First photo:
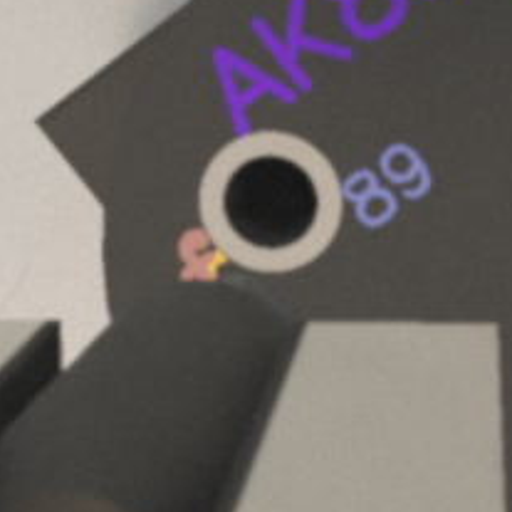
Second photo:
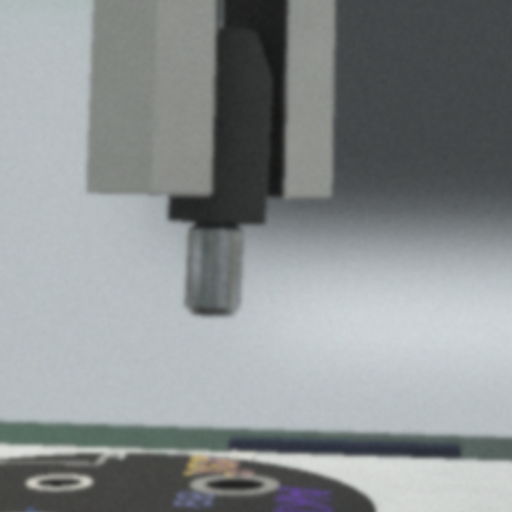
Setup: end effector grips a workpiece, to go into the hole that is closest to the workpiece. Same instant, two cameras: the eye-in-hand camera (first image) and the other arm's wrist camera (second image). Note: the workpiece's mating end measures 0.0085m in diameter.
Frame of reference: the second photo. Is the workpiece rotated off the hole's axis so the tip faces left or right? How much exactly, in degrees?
Left, 1°

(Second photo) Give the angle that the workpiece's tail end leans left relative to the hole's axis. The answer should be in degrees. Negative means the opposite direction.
-1

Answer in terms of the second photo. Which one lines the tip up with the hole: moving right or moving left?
Right

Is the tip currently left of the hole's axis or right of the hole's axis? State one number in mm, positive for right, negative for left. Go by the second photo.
-4.0

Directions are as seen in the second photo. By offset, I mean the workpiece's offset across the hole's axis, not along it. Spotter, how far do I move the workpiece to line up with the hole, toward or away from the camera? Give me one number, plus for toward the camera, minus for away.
+2.2 mm

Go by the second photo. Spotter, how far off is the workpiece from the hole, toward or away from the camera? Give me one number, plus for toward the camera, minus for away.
-2.2 mm

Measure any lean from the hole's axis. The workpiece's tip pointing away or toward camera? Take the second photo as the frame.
toward

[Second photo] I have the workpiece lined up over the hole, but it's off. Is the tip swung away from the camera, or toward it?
Toward the camera.
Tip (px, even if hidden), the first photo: (243, 323)
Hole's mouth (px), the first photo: (270, 202)
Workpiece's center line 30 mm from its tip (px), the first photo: (138, 476)
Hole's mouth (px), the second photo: (234, 484)
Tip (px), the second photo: (212, 315)
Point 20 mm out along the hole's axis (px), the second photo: (238, 346)
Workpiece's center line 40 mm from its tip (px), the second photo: (224, 54)
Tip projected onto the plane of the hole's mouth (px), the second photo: (207, 481)
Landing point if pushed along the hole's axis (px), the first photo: (282, 250)
